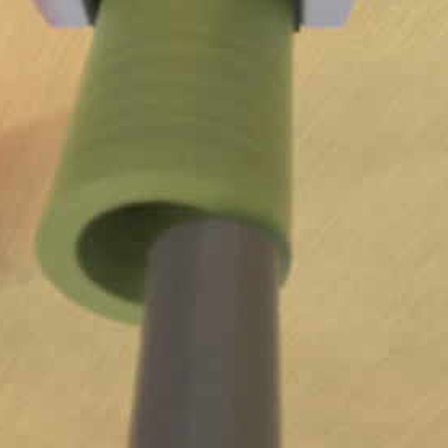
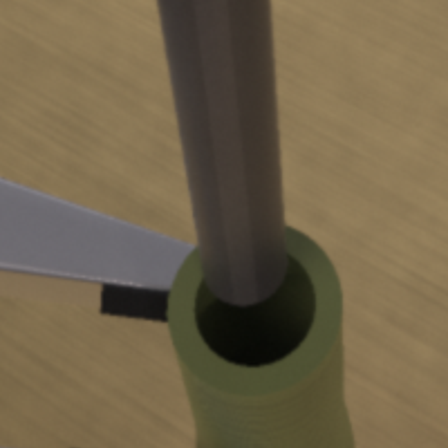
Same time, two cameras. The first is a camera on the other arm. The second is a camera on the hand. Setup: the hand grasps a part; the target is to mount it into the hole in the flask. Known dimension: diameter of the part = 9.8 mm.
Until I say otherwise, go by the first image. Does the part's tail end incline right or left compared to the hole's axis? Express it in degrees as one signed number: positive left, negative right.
-2.0

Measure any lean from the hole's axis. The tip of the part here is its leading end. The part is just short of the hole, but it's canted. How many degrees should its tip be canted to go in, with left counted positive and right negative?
-2.0°

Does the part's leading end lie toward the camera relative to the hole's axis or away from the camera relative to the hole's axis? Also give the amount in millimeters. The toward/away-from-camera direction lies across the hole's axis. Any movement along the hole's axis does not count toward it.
Toward, 2 mm

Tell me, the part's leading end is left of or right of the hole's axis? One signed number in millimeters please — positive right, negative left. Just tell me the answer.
4
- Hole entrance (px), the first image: x=164, y=257
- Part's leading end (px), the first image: x=214, y=259
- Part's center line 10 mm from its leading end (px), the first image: x=208, y=389
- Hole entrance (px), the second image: x=255, y=304
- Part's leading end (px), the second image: x=244, y=263
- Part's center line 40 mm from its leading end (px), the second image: x=222, y=65
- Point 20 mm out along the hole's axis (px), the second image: x=244, y=225
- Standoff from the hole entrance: 1 mm
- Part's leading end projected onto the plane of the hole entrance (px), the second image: x=245, y=268
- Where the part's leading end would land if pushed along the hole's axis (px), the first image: x=215, y=245
